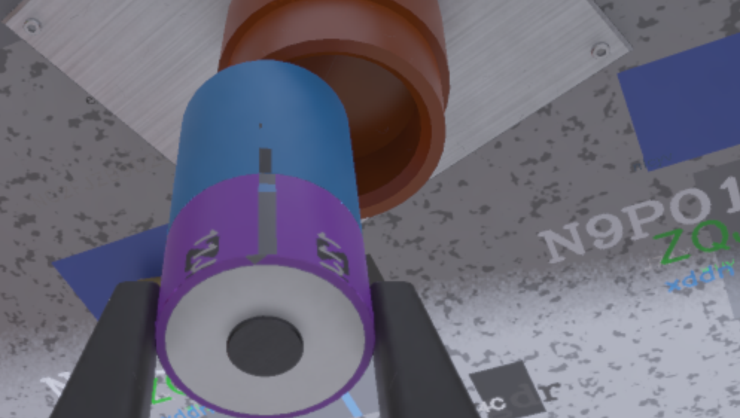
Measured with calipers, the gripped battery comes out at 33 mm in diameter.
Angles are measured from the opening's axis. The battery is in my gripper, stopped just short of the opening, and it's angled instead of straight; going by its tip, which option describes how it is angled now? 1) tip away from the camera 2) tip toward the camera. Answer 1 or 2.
1

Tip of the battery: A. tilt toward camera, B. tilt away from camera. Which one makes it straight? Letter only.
A

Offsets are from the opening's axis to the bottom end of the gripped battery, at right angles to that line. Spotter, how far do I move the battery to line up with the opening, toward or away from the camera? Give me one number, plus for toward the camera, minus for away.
-1.8 mm

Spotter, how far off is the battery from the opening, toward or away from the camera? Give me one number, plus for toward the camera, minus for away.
+1.8 mm

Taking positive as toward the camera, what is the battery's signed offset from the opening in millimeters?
+1.8 mm

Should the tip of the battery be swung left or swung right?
It should be swung right.

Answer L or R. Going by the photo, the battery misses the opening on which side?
L

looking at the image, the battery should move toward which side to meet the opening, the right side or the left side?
the right side
